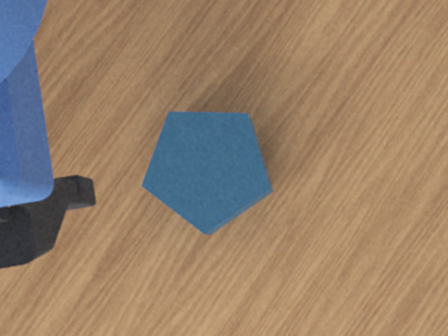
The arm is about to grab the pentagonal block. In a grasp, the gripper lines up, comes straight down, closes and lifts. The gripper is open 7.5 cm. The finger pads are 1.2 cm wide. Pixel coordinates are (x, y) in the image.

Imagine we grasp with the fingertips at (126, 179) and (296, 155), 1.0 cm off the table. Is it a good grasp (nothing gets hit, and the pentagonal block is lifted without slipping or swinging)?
Yes
